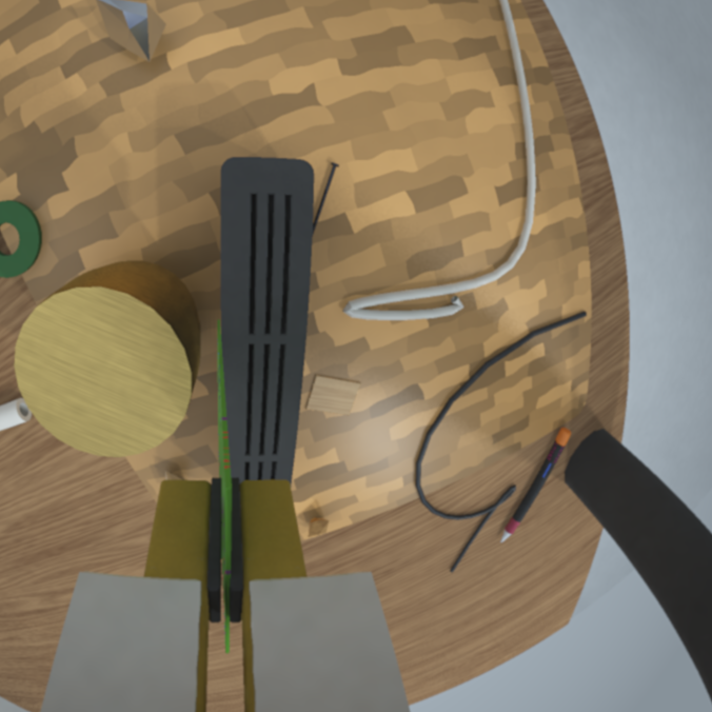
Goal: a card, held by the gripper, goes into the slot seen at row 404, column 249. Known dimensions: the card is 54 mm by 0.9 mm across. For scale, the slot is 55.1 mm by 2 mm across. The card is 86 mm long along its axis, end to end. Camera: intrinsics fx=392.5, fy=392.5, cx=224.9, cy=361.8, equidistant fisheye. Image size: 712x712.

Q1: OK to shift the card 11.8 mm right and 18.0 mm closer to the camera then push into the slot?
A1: No. That move goes the wrong way. Shift the card 11.8 mm right and 18.0 mm farther from the camera. Then push it straight in.
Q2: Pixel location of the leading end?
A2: [219, 390]
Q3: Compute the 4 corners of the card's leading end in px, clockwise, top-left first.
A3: [217, 323], [219, 323], [220, 448], [218, 448]
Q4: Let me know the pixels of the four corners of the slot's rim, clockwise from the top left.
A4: [248, 345], [253, 345], [249, 454], [245, 454]
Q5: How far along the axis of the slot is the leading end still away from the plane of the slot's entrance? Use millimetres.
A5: 20.7 mm
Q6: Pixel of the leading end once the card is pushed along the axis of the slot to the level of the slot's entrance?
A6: [219, 367]
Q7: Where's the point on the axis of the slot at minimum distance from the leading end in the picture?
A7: [252, 430]
